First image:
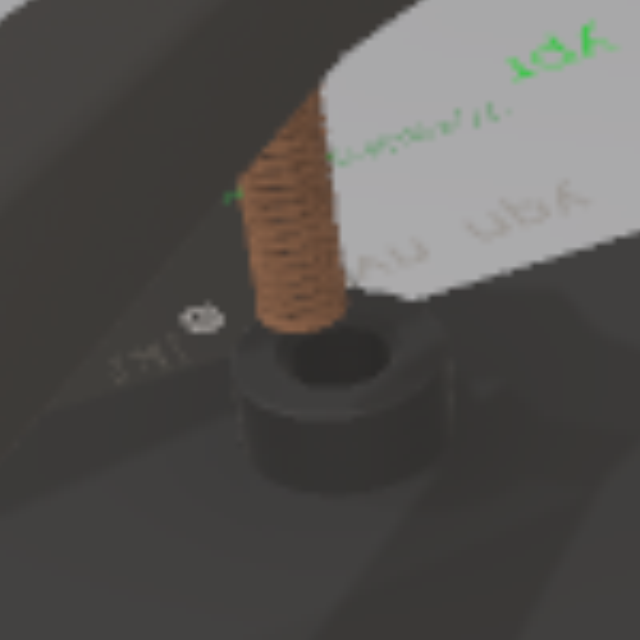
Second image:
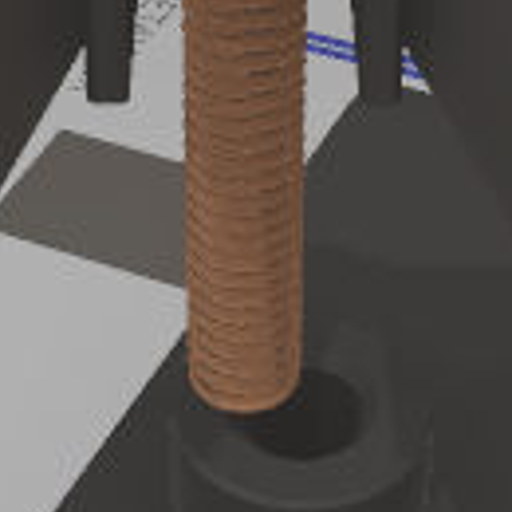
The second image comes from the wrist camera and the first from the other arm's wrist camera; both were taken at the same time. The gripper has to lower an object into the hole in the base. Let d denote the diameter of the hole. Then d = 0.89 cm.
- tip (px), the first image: (302,308)
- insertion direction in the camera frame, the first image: [0.08, 0.84, 0.54]
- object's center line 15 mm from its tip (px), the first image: (282,159)
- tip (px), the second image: (244,374)
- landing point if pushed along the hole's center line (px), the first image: (306,331)
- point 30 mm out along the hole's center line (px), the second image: (308,54)
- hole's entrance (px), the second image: (301,402)
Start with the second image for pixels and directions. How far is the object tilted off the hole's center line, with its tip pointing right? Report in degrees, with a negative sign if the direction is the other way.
0
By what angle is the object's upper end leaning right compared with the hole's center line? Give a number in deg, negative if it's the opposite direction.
0
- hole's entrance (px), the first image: (338,349)
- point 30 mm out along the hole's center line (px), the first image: (299,41)
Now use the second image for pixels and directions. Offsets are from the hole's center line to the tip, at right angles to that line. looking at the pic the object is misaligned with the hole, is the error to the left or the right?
to the left
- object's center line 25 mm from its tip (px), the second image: (244,85)
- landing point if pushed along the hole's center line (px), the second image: (244,399)
